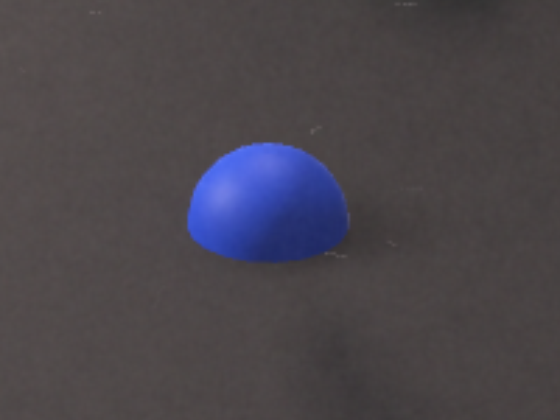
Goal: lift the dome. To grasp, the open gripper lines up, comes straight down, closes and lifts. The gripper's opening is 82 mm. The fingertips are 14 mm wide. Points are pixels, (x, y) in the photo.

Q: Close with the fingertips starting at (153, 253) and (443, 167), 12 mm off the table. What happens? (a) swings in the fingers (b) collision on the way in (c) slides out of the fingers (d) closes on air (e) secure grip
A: c
